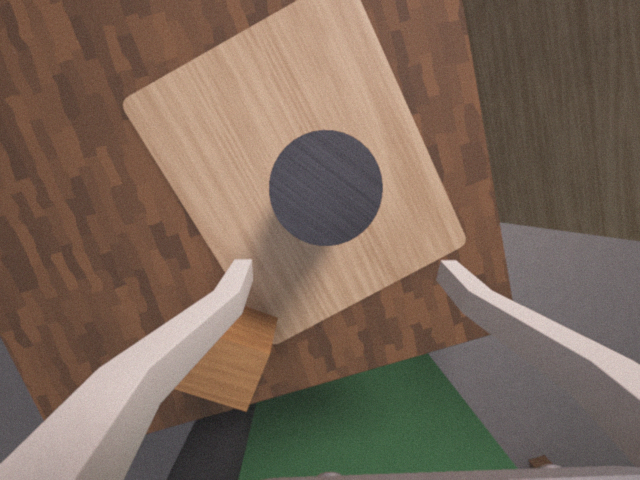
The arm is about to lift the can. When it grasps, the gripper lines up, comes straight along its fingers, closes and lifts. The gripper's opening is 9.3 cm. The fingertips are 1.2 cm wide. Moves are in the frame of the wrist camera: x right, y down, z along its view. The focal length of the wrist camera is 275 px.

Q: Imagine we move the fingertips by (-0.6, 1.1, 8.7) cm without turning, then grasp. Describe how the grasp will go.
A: The fingers miss it, and close on air.

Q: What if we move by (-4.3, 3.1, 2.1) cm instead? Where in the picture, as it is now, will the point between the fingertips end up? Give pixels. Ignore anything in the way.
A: (268, 320)

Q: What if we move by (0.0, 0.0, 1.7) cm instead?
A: (344, 267)

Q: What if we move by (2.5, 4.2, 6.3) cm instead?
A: (373, 318)

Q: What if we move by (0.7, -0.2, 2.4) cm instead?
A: (355, 262)
